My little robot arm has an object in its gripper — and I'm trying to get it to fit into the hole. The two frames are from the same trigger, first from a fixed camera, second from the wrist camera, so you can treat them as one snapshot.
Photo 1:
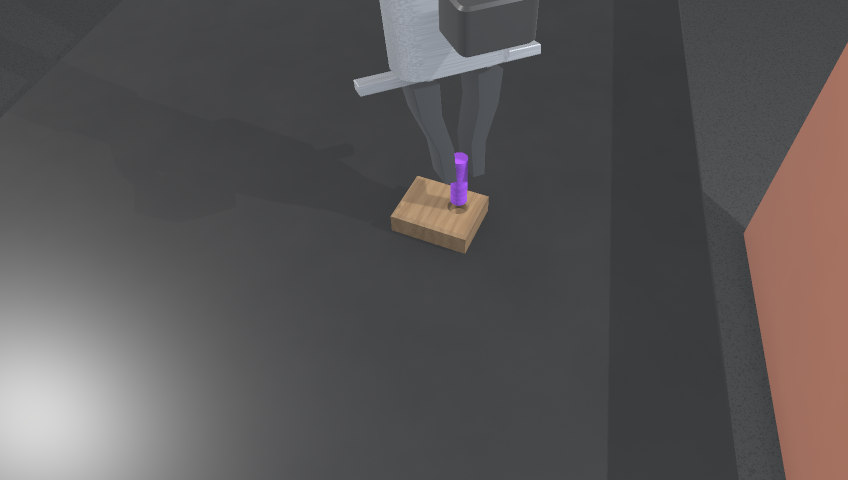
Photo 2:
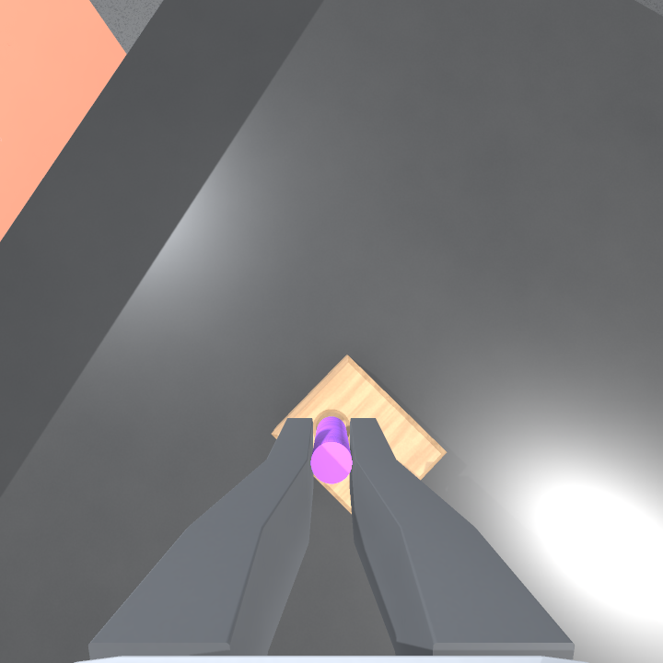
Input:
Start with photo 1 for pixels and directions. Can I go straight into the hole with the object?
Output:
Yes. It's lined up and straight, so slide it straight in.
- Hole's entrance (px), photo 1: (458, 206)
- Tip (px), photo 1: (458, 199)
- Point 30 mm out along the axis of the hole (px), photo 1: (459, 172)
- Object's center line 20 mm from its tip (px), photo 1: (459, 177)
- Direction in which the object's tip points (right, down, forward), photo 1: [0.03, 0.66, 0.75]
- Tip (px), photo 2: (331, 431)
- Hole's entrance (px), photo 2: (331, 428)
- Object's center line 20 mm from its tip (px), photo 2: (331, 446)
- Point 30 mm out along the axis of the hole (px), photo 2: (331, 450)
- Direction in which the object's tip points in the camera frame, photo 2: [0.00, 0.05, 1.00]
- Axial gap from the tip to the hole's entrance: 6.2 mm
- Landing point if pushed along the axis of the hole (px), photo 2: (331, 427)
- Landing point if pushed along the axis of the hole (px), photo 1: (458, 206)
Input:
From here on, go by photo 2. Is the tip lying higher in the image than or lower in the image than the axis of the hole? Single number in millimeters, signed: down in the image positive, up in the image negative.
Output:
-0.2
